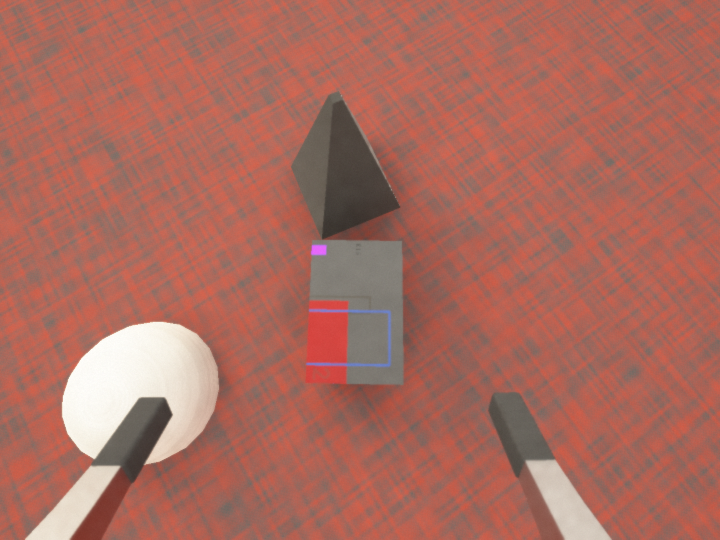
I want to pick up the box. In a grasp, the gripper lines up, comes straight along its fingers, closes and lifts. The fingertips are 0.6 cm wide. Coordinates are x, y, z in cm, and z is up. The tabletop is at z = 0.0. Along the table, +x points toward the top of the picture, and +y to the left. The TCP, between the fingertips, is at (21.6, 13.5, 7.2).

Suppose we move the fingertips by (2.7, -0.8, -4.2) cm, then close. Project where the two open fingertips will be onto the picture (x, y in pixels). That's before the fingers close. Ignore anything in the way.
(246, 325) and (467, 322)

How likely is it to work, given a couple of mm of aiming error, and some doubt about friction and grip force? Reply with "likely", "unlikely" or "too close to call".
likely
